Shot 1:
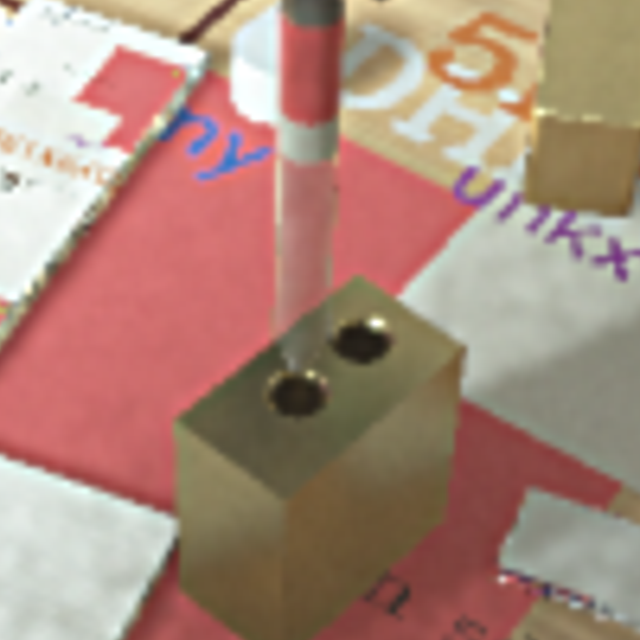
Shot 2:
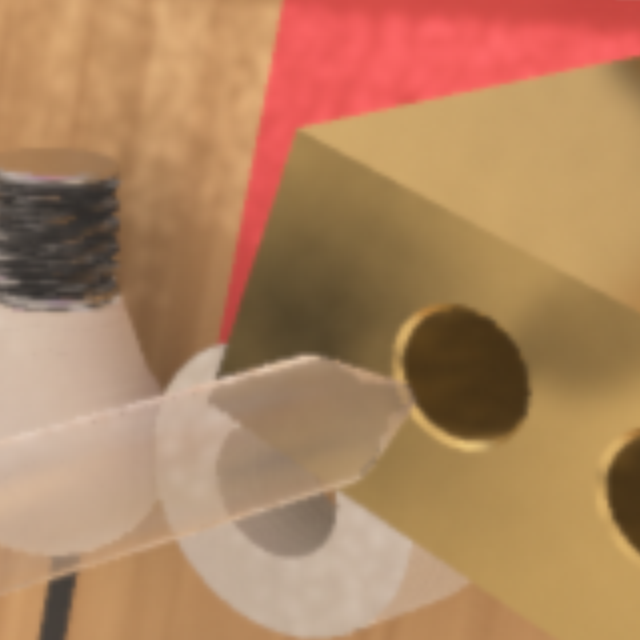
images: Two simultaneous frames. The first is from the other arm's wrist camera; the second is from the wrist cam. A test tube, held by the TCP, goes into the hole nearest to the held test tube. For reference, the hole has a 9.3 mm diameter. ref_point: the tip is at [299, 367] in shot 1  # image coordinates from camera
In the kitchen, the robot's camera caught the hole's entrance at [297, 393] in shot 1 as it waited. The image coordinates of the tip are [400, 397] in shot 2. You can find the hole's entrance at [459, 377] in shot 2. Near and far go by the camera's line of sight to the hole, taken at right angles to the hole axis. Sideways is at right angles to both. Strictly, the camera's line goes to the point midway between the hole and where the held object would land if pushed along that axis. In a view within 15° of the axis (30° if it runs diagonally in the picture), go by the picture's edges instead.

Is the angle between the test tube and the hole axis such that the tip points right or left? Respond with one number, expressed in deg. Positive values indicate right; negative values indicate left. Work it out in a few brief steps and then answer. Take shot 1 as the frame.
Tip at [299, 367]
50 mm back along its center line: [308, 134]
If it were straight, that would be at [308, 133]
The difference has a component of 0.1 px right
At about 7.17 px/mm, that's 0.1 / 7.17 = 0.0 mm
Its back end leans asin(0.0 / 50) = 0° that way
=> 0
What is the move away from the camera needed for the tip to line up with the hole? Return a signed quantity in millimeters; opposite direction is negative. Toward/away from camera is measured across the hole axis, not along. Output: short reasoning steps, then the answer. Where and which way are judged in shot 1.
Shot 1: tip at [299, 367], hole at [297, 393]
Shot 2: tip at [400, 397], hole at [459, 377]
Let g be the gap along the axis, d the offset away from shot 1's camera, and s the offset to the right in shot 1
s ≈ 0.1 mm
In shot 1 it looks 4.1 mm out along the axis: 0.64 g + 0.77 d = 4.1
In shot 2 it looks 3.9 mm out along the axis: 0.61 g - 0.79 d + 0.08 s = 3.9
Solving: g = 6.4 mm, d = 0.0 mm
=> 0.0
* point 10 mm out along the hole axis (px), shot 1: [299, 352]
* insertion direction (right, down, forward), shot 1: [-0.05, 0.65, 0.76]
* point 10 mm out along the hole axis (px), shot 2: [362, 406]
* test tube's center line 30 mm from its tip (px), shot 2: [76, 494]
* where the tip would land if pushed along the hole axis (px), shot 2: [460, 379]
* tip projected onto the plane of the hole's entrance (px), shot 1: [298, 393]
